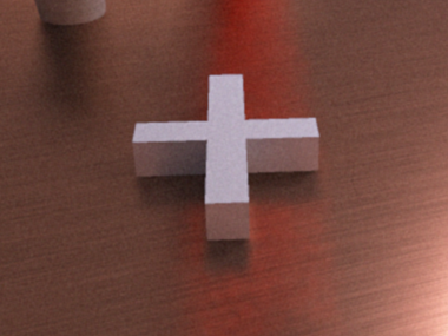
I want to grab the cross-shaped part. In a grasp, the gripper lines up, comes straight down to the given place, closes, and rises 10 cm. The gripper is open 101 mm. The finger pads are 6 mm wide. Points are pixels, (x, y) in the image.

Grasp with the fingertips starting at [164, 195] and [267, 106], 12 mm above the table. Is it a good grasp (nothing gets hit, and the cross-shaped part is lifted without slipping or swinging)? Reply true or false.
true
